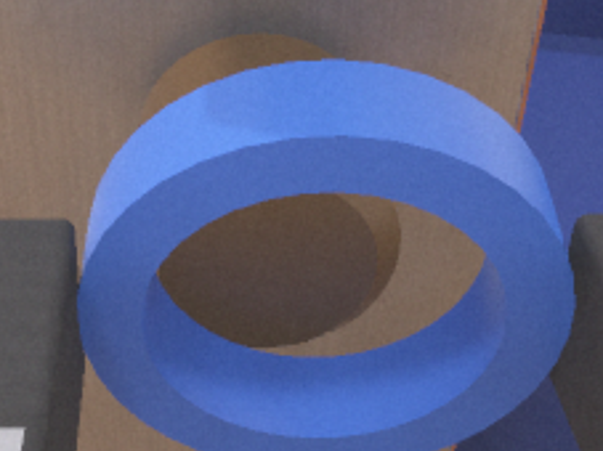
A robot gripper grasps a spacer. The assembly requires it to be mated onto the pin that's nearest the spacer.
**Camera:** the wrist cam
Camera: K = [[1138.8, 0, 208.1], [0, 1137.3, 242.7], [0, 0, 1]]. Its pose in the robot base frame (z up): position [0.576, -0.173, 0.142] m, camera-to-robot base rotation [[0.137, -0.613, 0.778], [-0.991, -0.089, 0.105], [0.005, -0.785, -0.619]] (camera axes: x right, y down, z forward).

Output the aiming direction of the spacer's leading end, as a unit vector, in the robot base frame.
[0.99, 0.11, 0.10]
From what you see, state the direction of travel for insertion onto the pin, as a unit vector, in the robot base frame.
[0.99, 0.16, 0.00]
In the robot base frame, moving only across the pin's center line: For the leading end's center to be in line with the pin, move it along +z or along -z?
-z
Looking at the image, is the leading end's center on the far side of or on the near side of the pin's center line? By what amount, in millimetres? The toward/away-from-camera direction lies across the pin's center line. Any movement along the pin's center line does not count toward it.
4 mm to the near side
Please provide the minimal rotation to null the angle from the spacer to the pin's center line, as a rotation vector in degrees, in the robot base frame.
[-1, 6, 3]
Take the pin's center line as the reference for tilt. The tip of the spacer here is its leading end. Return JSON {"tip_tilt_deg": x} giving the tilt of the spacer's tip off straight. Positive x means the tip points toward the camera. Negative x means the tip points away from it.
{"tip_tilt_deg": 5}
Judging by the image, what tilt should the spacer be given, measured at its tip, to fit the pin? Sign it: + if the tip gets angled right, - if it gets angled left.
-4°
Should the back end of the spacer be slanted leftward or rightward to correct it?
It should be slanted rightward.
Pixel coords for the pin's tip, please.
(268, 268)
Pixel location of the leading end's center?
(317, 247)
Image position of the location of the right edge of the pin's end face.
(377, 254)
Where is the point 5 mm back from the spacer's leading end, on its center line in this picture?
(320, 299)
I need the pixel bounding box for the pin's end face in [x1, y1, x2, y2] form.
[159, 179, 377, 347]
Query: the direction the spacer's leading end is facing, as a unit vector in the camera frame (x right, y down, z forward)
[0.03, -0.69, 0.72]
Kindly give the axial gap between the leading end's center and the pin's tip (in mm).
3
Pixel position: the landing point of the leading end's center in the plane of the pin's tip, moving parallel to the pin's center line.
(313, 219)
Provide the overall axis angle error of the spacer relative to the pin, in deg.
6
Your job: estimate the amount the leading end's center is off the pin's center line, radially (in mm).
5
